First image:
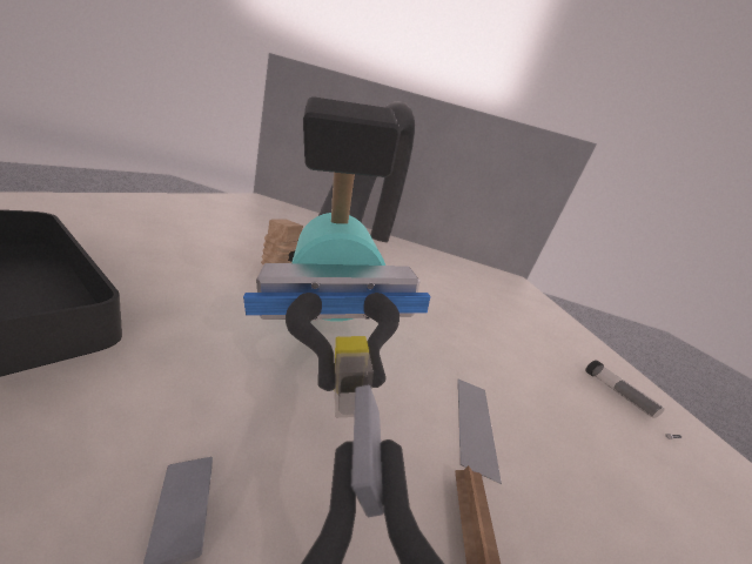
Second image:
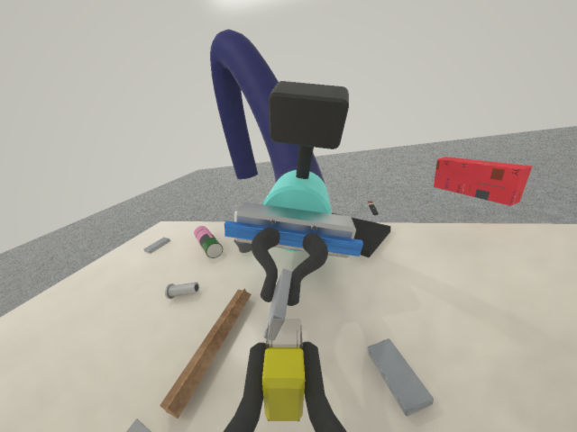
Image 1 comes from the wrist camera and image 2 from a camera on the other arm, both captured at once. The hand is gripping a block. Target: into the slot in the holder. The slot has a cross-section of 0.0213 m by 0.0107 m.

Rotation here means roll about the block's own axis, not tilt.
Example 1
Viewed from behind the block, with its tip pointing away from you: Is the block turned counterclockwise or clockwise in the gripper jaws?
counterclockwise
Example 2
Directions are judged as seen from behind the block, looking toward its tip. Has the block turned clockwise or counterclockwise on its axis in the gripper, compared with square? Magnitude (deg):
13° counterclockwise
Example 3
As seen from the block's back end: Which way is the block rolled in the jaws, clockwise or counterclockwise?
counterclockwise
